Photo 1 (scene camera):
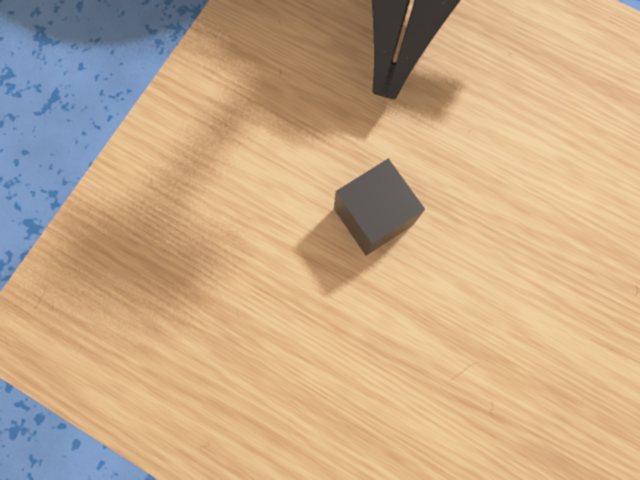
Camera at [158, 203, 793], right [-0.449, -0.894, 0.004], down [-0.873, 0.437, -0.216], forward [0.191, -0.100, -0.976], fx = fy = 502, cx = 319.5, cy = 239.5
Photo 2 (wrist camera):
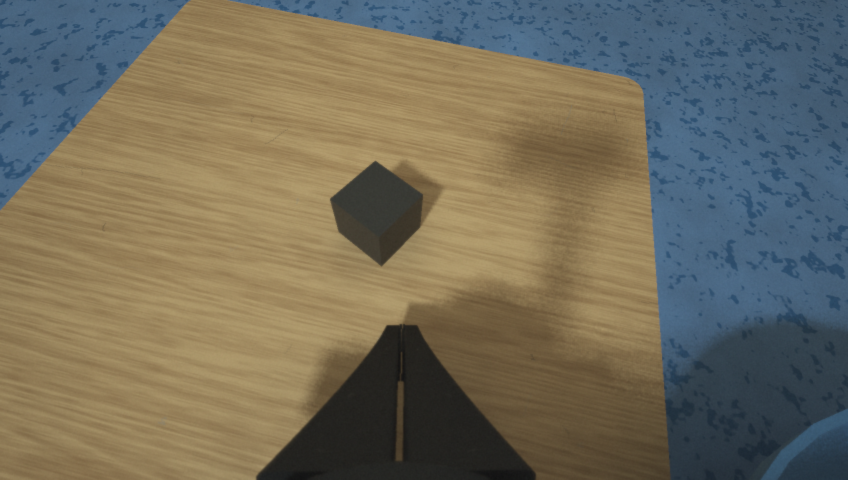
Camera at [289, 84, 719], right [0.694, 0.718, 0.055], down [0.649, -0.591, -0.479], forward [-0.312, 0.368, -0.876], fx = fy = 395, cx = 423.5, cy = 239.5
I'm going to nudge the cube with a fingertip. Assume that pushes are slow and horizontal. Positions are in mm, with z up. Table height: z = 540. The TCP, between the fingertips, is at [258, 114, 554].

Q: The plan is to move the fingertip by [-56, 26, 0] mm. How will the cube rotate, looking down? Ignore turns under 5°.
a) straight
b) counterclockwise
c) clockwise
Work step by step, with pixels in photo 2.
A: The push goes from [401, 338] to [363, 218].
In photo 2, it goes mostly up.
The center of mass is at [378, 214].
The push's line passes left of the center of mass.
Pushing up, left of the center of mass, turns it clockwise.
Answer: c
